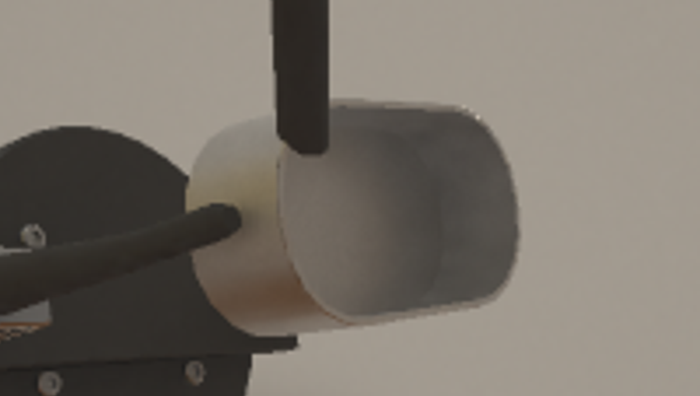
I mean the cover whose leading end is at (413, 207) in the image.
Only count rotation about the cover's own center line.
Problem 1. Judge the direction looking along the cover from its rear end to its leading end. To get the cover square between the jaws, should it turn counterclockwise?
yes
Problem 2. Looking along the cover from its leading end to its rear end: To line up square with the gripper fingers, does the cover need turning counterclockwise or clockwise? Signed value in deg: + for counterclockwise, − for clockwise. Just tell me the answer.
-4.3
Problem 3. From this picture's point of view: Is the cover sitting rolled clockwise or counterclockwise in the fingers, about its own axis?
counterclockwise
